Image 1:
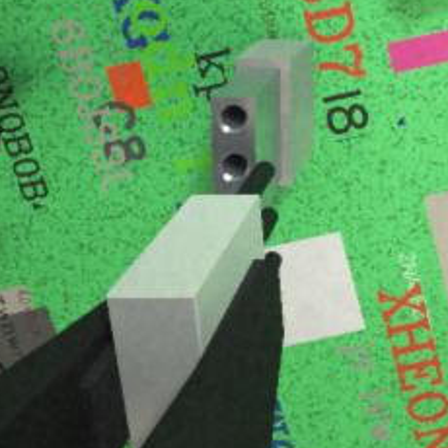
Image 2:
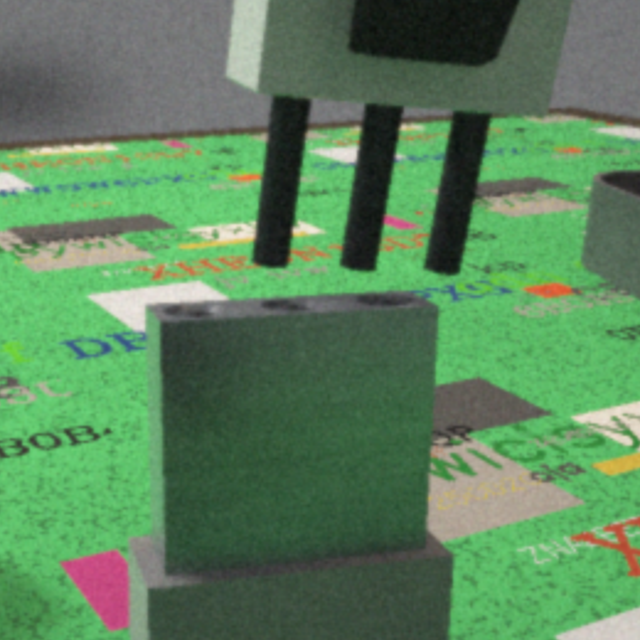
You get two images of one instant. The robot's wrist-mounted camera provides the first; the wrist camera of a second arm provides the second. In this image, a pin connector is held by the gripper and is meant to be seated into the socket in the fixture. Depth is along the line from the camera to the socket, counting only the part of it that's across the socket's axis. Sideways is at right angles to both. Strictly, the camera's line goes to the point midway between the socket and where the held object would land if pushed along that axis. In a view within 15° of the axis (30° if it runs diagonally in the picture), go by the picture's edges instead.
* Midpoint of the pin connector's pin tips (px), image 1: (269, 215)
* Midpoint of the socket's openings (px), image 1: (234, 166)
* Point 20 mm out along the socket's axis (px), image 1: (207, 205)
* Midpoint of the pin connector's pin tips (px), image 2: (357, 266)
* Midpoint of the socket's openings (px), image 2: (291, 304)
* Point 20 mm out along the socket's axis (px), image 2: (293, 133)
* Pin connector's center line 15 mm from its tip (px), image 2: (377, 149)
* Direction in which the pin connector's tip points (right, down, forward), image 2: [-0.11, 0.91, 0.39]
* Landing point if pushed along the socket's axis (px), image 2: (357, 287)
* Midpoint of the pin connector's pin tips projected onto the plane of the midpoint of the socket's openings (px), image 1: (271, 210)
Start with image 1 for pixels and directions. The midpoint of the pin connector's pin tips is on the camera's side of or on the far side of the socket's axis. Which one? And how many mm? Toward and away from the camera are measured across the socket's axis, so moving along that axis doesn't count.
6.2 mm to the far side
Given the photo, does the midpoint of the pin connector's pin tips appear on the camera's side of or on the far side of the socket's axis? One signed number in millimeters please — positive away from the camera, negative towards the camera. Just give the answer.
6.2
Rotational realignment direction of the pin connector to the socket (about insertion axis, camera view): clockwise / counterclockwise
clockwise
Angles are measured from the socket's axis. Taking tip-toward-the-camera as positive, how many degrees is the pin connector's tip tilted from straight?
7.9 degrees
